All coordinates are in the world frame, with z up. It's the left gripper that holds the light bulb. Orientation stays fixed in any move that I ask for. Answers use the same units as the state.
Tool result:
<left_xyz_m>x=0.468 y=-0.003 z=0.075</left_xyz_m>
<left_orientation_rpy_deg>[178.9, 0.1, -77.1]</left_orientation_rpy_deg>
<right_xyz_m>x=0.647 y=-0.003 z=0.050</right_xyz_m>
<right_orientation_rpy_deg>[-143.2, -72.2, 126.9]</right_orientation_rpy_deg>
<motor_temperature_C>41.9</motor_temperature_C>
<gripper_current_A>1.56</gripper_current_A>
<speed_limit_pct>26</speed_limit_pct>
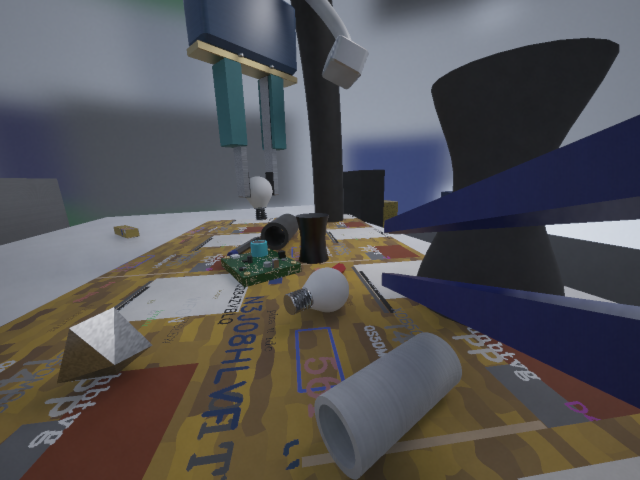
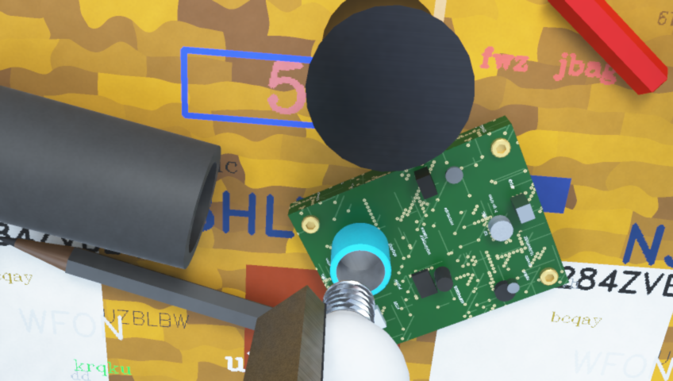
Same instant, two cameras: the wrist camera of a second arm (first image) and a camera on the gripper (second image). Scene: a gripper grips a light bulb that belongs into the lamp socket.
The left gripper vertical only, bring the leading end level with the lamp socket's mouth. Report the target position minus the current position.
x=0.000 y=0.000 z=-0.024
